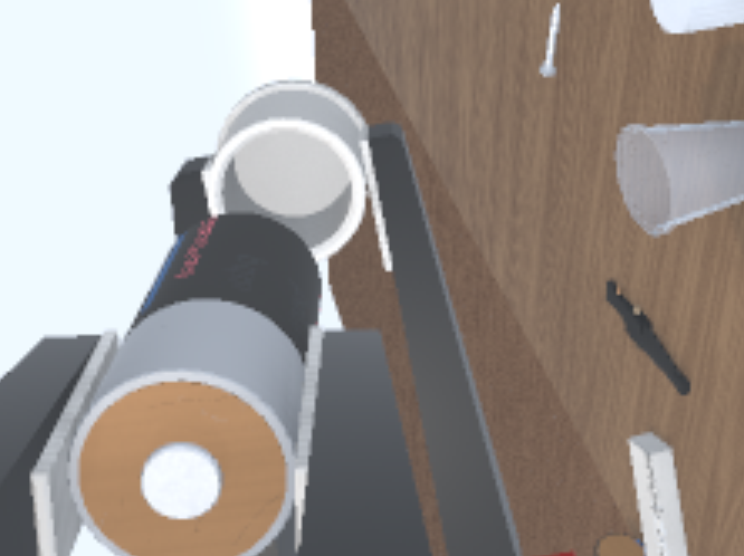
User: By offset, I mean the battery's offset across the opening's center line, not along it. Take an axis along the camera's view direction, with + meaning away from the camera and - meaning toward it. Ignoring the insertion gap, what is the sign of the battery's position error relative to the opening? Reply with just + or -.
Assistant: -

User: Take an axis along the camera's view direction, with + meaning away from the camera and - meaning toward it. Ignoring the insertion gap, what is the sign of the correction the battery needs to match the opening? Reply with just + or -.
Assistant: +

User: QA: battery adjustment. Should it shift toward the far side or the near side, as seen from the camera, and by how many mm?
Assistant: Far side, 3.4 mm

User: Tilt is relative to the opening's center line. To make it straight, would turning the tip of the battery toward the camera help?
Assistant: Yes

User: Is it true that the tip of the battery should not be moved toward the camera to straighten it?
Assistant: No

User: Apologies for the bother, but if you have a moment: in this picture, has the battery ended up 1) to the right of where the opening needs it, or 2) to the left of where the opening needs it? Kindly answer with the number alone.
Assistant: 2
